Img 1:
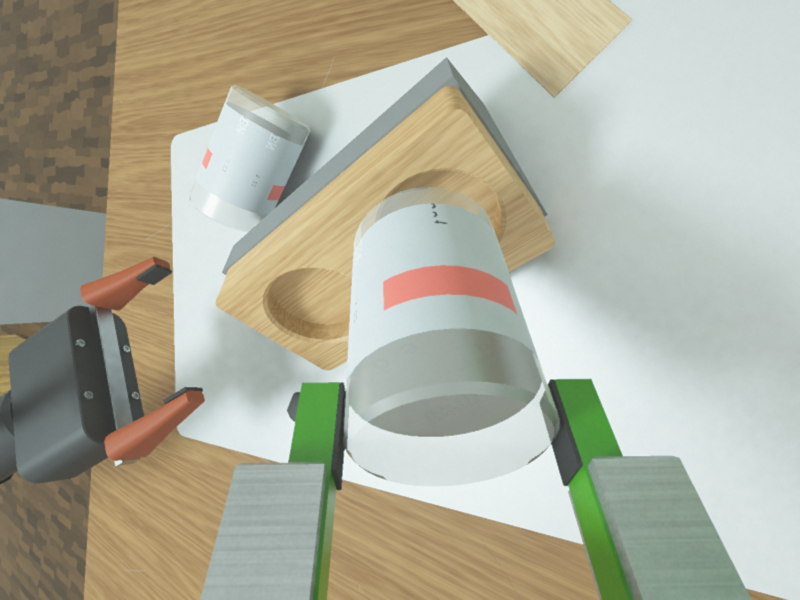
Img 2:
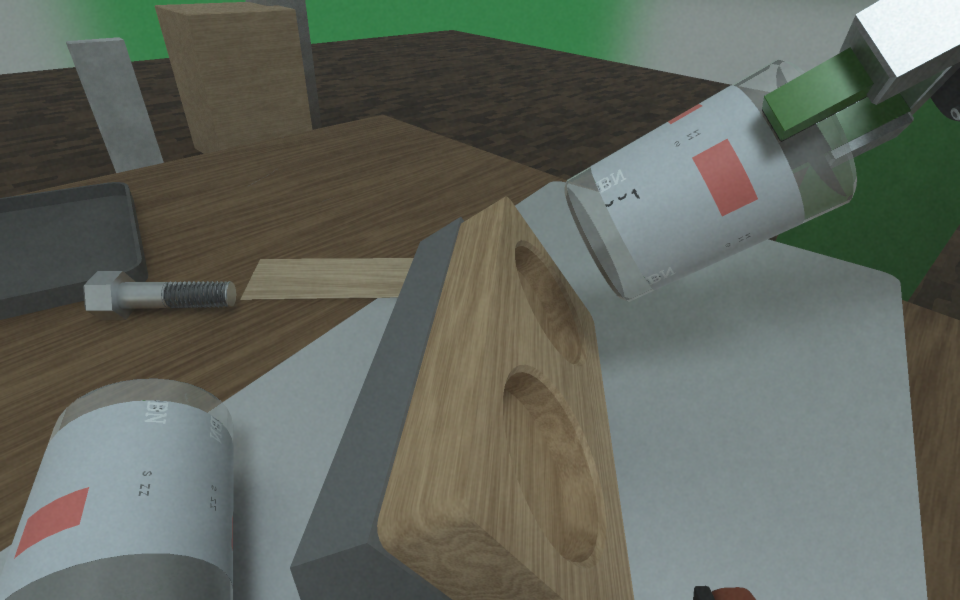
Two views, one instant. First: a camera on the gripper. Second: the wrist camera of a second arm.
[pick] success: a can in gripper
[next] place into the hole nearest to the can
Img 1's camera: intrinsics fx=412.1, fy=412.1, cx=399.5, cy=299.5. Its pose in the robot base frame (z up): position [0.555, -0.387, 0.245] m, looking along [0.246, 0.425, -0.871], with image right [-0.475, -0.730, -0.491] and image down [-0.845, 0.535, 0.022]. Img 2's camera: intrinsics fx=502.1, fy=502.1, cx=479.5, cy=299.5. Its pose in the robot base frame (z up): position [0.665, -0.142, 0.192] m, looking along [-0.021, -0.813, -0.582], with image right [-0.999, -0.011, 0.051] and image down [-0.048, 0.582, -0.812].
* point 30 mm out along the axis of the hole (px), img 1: [446, 268]
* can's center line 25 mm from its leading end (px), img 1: [429, 287]
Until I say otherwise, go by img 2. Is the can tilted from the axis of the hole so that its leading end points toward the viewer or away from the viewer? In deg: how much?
1° toward
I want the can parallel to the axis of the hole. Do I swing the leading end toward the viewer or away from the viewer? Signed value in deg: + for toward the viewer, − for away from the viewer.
-1
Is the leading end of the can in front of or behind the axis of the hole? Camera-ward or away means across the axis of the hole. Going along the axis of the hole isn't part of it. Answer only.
in front
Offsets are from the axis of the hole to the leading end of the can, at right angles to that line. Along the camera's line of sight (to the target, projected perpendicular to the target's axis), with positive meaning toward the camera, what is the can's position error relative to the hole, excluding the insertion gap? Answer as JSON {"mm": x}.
{"mm": 8.0}
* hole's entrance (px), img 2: [552, 301]
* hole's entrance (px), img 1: [440, 229]
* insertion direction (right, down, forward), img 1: [-0.02, -0.71, 0.70]
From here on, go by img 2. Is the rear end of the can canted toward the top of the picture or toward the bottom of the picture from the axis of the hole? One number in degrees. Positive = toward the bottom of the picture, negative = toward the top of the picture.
0
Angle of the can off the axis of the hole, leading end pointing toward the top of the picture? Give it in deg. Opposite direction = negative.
0
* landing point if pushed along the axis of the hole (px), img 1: [420, 205]
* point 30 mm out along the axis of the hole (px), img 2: [611, 273]
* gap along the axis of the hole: 31.3 mm
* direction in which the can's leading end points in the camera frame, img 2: [-0.82, 0.42, 0.38]
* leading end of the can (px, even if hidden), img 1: [424, 246]
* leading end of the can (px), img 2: [595, 242]
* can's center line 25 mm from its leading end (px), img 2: [650, 214]
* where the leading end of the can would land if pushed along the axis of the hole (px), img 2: [533, 274]
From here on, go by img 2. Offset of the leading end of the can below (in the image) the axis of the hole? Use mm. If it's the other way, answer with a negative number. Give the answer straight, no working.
-15.2
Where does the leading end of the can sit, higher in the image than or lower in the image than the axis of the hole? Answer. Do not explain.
higher
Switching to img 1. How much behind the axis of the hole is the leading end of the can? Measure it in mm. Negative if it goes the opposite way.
-15.0
